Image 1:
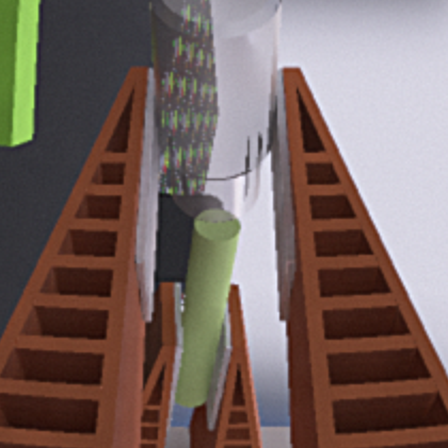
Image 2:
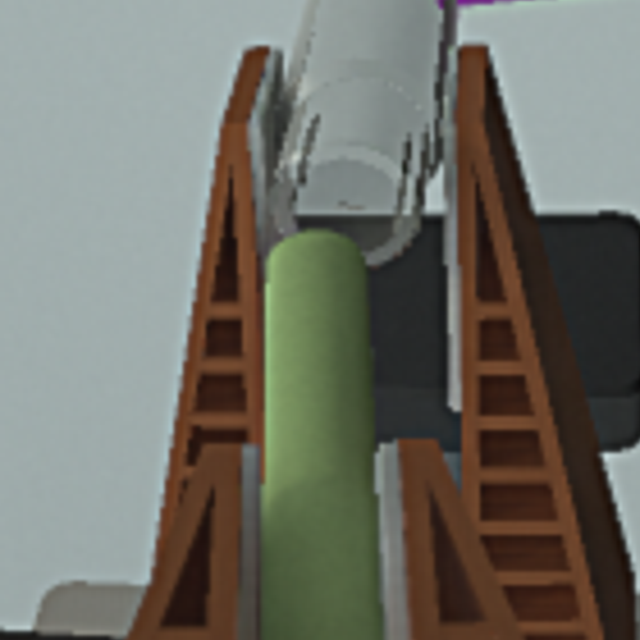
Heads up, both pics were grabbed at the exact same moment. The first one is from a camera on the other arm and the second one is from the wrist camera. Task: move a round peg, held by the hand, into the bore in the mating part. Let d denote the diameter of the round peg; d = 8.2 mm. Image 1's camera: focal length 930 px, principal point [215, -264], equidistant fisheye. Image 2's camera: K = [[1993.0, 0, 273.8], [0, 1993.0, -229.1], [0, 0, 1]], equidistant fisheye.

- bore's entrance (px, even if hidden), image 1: [215, 188]
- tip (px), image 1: [217, 224]
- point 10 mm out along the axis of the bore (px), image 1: [215, 222]
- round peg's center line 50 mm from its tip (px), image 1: [192, 376]
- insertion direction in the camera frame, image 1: [0.00, -0.89, -0.45]
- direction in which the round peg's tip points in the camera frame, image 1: [0.11, -0.95, -0.28]
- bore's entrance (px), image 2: [346, 207]
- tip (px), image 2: [316, 268]
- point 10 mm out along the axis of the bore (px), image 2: [336, 265]
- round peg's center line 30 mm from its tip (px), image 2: [322, 550]
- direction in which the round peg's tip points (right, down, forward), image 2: [0.00, -0.46, 0.89]
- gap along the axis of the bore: 19.0 mm
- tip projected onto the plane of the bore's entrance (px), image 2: [339, 156]
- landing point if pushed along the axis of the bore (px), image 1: [218, 162]
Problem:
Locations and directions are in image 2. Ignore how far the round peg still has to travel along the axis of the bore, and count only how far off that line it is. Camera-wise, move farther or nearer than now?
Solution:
Farther
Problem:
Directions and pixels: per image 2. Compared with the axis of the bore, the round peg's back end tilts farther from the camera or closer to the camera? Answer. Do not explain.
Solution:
farther
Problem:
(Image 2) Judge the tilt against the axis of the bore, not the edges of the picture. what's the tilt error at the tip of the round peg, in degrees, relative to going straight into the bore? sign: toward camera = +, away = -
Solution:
+9°
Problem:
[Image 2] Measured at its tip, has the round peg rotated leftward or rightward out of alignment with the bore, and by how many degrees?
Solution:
Leftward, 8°
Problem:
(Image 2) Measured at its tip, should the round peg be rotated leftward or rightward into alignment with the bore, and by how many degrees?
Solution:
Rightward, 8°
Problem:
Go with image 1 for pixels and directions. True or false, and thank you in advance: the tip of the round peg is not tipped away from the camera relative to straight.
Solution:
False
